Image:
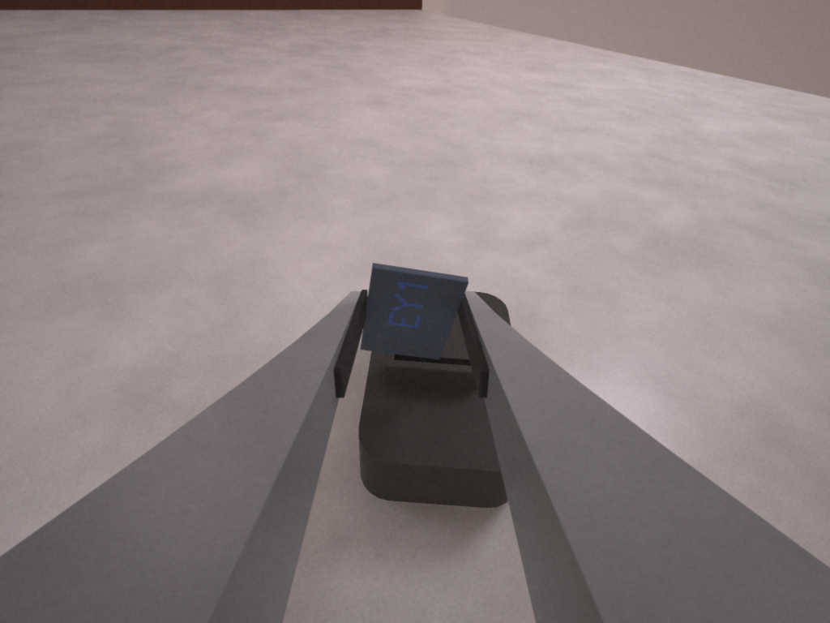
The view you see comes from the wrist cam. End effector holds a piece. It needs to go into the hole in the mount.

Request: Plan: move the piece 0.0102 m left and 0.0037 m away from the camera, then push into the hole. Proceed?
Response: Not yet. That move goes the wrong way. Swing the piece's back end 7 deg left and 5 deg away from the camera, pivoting on its leading end. Turn it 2 deg clockwise, as seen from its back end. Move the piece 0.0102 m right and 0.0037 m away from the camera. Then guide it straight in.
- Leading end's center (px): [400, 352]
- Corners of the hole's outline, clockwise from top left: [394, 353], [471, 359], [471, 365], [393, 359]
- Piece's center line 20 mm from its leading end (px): [412, 306]
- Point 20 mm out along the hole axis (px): [439, 311]
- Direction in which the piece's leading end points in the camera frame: [-0.18, 0.68, 0.71]
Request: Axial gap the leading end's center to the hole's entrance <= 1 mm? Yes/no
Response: No
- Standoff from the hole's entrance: 0.0058 m
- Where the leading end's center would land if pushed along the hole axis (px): [399, 365]
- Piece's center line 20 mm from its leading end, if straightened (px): [403, 300]
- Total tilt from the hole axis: 9 deg
